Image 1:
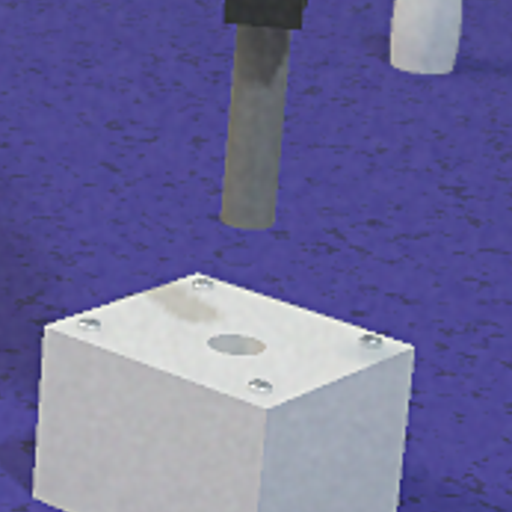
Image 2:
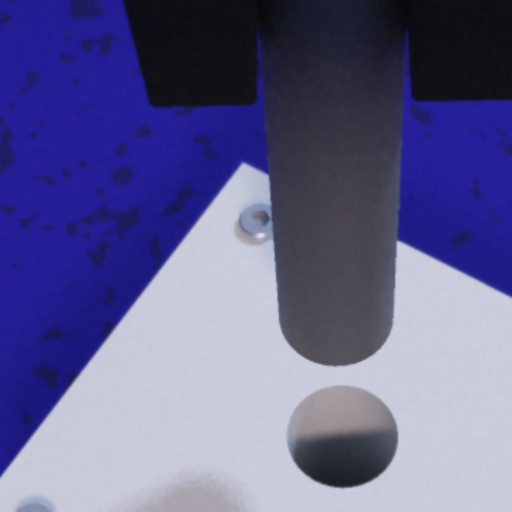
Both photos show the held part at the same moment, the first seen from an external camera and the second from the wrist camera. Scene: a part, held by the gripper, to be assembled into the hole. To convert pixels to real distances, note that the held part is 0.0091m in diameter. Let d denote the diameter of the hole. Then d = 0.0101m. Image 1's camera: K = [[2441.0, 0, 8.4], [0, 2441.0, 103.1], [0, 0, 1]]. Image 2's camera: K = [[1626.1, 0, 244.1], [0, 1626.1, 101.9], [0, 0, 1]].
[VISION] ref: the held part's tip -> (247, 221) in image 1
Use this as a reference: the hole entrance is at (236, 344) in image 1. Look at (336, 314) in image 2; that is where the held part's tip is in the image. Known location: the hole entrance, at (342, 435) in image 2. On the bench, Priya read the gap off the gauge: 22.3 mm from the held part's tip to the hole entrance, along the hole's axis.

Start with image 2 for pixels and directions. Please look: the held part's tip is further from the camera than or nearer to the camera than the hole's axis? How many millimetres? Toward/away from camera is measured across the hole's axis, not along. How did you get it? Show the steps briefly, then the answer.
Image 2: tip at (336, 314), hole at (342, 435)
Image 1: tip at (247, 221), hole at (236, 344)
Let g be the gap along the axis, d the offset away from image 2's camera, and s the offset to the right in image 2
s ≈ -0.4 mm
In image 2 it looks 9.4 mm out along the axis: 0.43 g + 0.9 d = 9.4
In image 1 it looks 21.0 mm out along the axis: 0.94 g - 0.02 d - 0.35 s = 21.0
Solving: g = 22.2 mm, d = -0.2 mm
Final answer: nearer, 0.2 mm
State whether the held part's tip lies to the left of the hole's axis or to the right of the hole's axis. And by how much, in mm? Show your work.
Tip at (336, 314), hole at (342, 435)
Gap along the axis ≈ 22.3 mm
Pushed straight in, it lands at (337, 437)
Its miss has a component of 4.8 px to the left
Scale that way ≈ 11.09 px/mm
Offset = 4.8 / 11.09 = 0.4 mm
Final answer: left, 0.4 mm
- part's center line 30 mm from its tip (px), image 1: (262, 49)
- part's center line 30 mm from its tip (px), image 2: (333, 86)
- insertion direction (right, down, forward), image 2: [0.05, 0.60, 0.80]
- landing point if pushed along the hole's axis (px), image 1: (236, 343)
